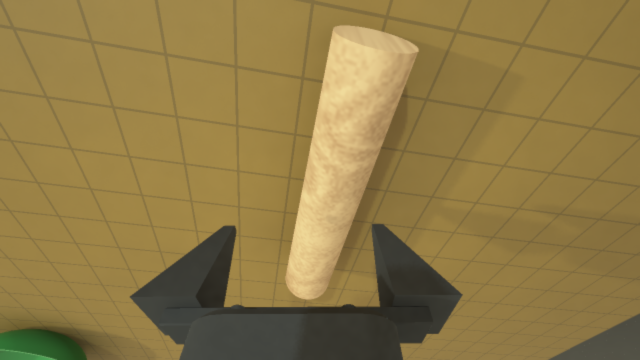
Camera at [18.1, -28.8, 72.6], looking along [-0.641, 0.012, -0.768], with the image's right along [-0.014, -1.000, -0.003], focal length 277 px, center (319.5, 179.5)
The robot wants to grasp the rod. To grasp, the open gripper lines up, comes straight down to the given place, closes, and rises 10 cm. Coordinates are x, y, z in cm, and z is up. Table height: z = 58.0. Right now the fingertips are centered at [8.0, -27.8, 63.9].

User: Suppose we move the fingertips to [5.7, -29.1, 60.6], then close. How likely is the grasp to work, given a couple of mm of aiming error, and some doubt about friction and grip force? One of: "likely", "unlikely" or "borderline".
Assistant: borderline
